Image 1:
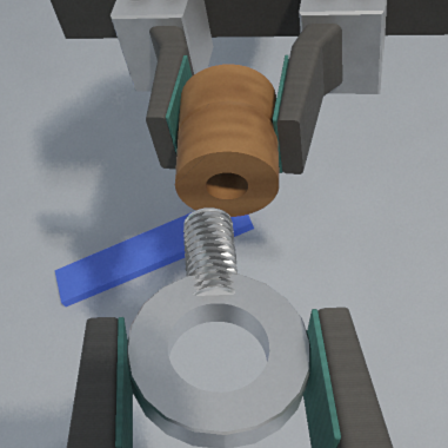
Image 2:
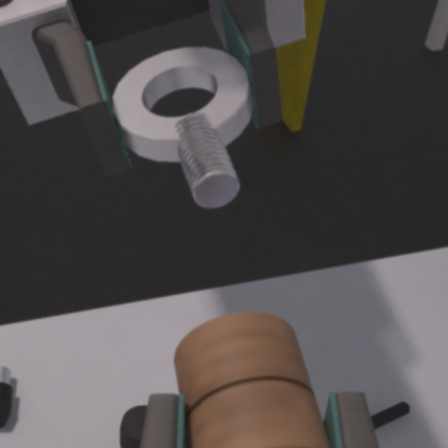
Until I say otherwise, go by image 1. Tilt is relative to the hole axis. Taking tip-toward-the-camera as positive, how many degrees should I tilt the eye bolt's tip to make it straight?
5 degrees
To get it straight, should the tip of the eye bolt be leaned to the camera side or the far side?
Lean it 5° to the camera side.
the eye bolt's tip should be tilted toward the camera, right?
yes
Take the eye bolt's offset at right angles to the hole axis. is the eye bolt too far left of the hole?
yes
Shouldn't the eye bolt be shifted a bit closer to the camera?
No
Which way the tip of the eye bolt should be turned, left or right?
It should be turned to the right.
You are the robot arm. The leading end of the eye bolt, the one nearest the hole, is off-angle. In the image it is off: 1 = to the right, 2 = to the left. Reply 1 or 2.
2
